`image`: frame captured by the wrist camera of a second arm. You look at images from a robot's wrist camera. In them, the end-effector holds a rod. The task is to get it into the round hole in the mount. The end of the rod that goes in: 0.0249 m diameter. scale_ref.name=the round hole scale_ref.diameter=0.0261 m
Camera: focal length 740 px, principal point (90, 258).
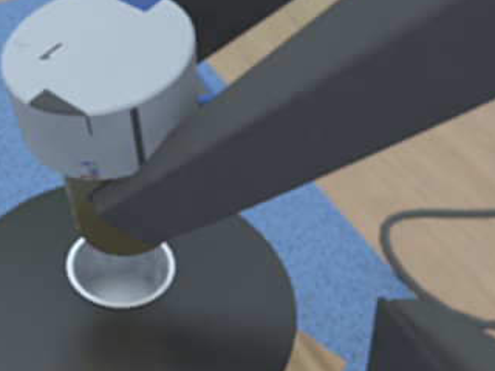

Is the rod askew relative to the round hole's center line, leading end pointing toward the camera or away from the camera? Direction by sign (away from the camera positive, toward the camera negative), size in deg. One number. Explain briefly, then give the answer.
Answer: Leading end at (128, 213)
30 mm back along its center line: (110, 120)
If it were straight, that would be at (131, 110)
The difference has a component of 8.0 px toward the camera
At about 3.11 px/mm, that's 8.0 / 3.11 = 2.6 mm
Its upper end leans asin(2.6 / 30) = 5° that way, so its leading end points away from the camera
Answer: 5
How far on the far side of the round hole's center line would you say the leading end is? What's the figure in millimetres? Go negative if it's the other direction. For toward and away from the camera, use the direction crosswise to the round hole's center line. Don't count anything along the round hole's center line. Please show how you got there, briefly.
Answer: Leading end at (128, 213), round hole at (120, 264)
Gap along the axis ≈ 25.8 mm
Pushed straight in, it lands at (126, 282)
Its miss has a component of 18.2 px toward the camera
Scale that way ≈ 2.92 px/mm
Offset = 18.2 / 2.92 = 6.2 mm
Answer: -6.2
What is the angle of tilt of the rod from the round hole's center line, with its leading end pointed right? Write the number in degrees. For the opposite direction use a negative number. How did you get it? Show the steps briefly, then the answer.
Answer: Leading end at (128, 213)
30 mm back along its center line: (110, 120)
If it were straight, that would be at (131, 110)
The difference has a component of 20.8 px left
At about 4.93 px/mm, that's 20.8 / 4.93 = 4.2 mm
Its upper end leans asin(4.2 / 30) = 8° that way, so its leading end points right
Answer: 8
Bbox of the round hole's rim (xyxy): [72, 228, 169, 302]
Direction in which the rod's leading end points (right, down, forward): [0.16, 0.58, 0.80]
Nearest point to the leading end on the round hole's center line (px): (121, 194)
